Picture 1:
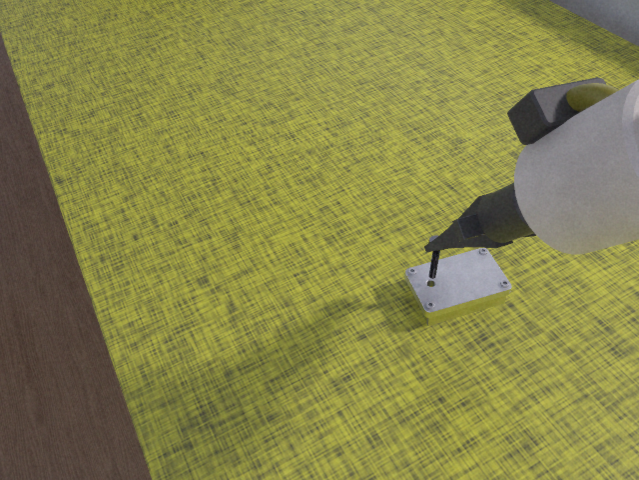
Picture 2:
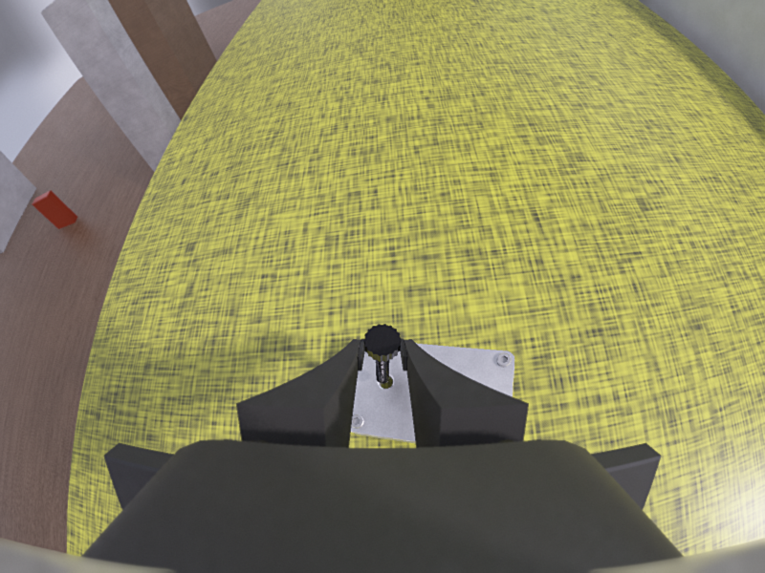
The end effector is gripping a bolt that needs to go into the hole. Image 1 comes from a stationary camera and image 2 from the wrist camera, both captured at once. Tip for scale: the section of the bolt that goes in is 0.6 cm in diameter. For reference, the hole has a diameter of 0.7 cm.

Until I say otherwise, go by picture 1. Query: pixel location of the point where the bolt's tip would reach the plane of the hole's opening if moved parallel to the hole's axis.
(431, 283)
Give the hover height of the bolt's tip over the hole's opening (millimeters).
9.0 mm
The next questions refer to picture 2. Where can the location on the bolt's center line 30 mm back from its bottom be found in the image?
(382, 347)
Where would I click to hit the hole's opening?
(385, 381)
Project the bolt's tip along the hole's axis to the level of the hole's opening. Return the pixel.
(385, 383)
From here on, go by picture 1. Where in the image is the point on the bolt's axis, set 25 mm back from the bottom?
(436, 251)
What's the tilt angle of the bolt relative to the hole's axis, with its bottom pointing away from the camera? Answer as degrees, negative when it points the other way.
-13
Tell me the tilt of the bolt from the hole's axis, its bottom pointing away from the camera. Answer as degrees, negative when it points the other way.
-13
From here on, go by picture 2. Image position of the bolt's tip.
(382, 378)
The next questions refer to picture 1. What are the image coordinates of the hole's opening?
(430, 283)
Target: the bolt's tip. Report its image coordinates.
(432, 276)
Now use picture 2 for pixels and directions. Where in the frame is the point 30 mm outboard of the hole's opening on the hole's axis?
(373, 362)
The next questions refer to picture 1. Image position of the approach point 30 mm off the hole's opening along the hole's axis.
(433, 259)
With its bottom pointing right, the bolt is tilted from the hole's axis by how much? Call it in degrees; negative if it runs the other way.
-3
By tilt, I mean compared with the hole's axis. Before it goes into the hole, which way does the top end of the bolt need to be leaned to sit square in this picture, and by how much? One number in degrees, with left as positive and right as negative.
3°
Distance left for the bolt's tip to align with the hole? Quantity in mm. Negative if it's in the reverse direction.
0.5
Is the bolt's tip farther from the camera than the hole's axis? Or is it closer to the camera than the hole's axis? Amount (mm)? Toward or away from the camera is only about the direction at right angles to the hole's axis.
Closer, 0.6 mm
